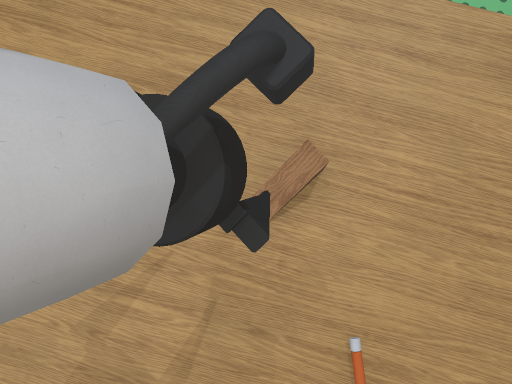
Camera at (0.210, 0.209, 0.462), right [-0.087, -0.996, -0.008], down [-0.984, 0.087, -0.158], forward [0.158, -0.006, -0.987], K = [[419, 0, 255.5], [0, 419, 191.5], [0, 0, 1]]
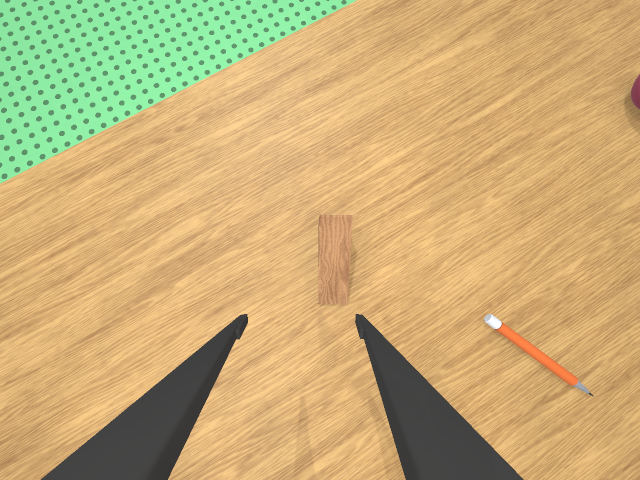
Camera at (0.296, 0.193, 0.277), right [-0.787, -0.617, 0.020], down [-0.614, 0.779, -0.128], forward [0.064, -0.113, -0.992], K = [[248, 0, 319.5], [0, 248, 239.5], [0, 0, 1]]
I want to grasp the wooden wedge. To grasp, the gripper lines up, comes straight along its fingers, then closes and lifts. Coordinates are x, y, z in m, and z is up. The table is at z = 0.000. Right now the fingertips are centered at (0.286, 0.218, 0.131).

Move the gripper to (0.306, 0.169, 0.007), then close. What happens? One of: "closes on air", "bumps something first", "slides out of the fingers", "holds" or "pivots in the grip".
holds
